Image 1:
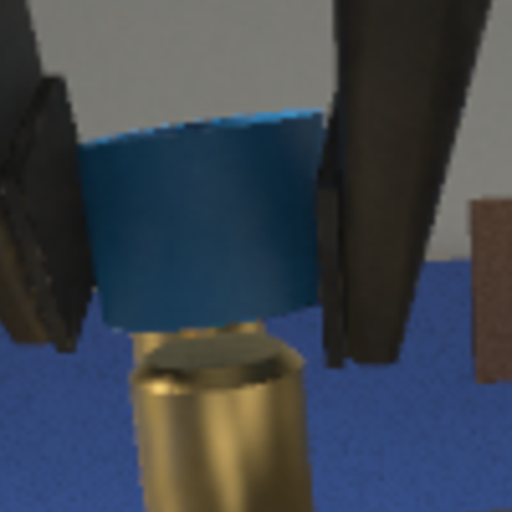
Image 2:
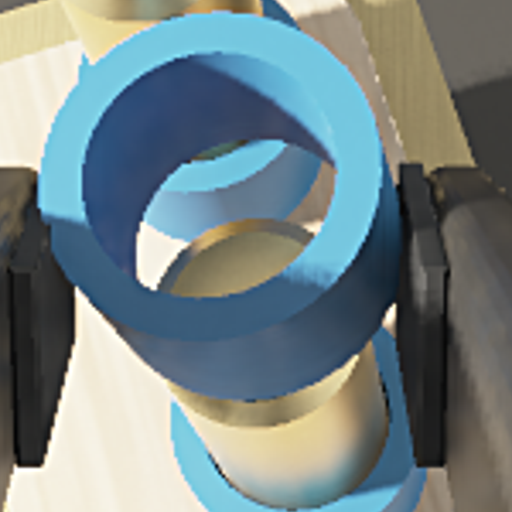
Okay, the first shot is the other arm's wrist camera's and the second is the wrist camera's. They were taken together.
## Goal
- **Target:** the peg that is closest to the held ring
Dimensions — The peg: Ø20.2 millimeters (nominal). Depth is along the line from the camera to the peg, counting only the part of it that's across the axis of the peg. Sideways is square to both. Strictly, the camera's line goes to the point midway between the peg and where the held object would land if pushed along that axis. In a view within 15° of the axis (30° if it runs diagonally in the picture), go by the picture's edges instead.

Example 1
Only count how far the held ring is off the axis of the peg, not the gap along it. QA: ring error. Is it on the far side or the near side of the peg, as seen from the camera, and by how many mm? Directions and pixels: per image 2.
Far side, 4.6 mm
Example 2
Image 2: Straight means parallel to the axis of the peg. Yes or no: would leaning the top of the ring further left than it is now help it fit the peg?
no
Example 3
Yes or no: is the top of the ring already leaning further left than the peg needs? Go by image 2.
yes
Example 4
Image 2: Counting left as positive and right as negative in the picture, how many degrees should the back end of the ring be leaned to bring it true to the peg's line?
-3°
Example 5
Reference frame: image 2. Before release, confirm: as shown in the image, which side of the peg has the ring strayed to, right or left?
Right
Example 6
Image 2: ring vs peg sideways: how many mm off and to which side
2.0 mm, right
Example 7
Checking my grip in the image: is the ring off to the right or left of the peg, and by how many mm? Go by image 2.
Right, 2.0 mm
